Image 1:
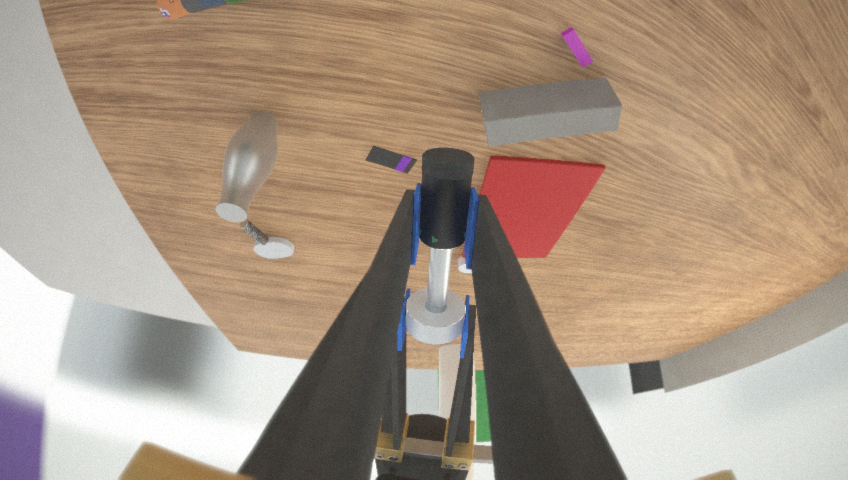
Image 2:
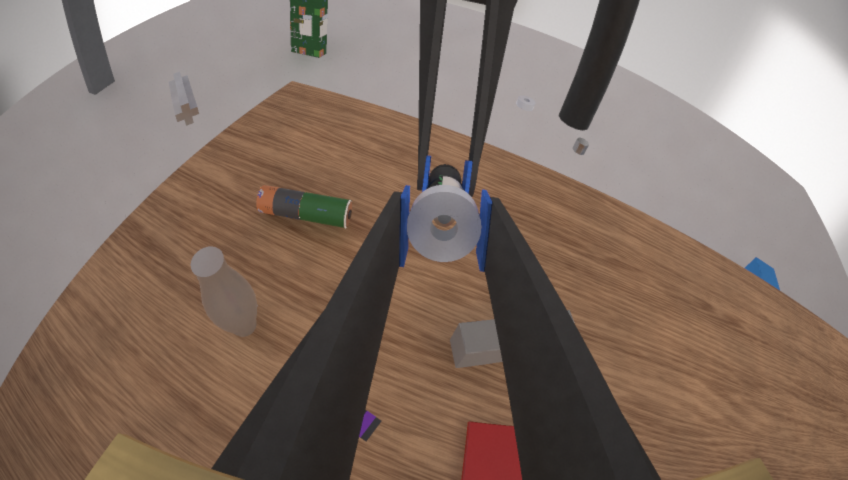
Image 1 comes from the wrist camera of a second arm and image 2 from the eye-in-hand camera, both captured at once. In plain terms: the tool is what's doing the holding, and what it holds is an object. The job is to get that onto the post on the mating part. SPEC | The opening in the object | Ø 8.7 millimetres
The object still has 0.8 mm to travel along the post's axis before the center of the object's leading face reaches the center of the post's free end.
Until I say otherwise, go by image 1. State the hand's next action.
It's lined up and straight, so slide it straight on.
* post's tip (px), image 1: (436, 304)
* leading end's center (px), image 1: (436, 305)
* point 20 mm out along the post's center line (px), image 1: (433, 339)
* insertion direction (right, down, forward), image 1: [0.05, -0.86, -0.52]
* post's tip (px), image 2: (444, 217)
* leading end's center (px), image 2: (444, 218)
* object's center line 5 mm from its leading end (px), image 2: (444, 223)
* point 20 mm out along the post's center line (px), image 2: (444, 239)
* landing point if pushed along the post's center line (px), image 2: (444, 217)
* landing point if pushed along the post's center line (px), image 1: (436, 304)
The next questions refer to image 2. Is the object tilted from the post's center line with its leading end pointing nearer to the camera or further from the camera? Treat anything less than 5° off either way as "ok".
ok
